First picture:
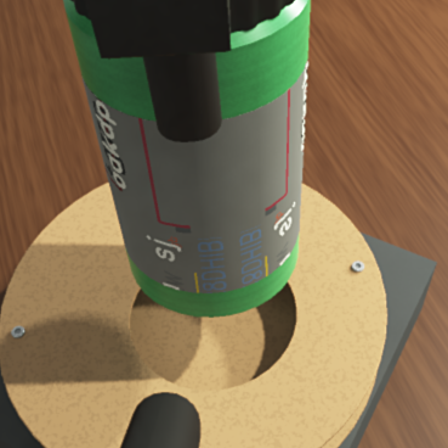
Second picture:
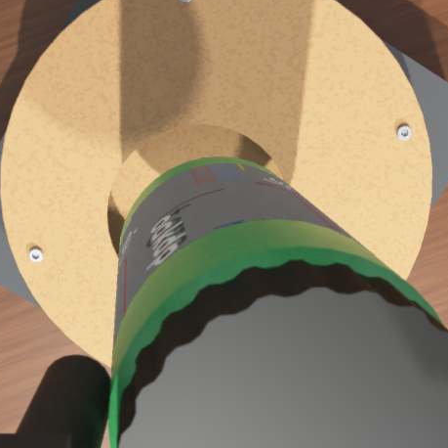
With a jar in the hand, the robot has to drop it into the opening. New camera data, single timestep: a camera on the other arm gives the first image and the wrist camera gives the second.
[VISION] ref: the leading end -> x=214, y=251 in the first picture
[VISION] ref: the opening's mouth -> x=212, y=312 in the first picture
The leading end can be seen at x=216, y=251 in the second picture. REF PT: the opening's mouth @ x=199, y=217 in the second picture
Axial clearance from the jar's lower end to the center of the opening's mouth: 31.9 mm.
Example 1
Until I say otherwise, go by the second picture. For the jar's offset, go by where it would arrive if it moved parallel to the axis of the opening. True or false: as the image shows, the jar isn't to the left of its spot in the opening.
True
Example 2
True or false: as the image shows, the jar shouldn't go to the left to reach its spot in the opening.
False
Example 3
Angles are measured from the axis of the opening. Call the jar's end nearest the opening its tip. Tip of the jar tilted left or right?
Left
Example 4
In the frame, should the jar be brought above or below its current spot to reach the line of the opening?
Above
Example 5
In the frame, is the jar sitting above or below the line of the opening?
Below
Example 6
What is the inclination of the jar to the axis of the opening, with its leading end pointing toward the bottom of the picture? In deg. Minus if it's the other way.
-1
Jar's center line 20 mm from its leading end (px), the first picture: x=210, y=209
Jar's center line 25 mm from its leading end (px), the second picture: x=228, y=279
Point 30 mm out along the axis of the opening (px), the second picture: x=202, y=239
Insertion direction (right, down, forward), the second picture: [-0.02, -0.21, 0.98]
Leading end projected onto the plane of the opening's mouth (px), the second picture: x=211, y=225
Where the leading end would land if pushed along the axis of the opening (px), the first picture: x=220, y=302
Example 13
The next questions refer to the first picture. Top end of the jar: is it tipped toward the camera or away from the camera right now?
away
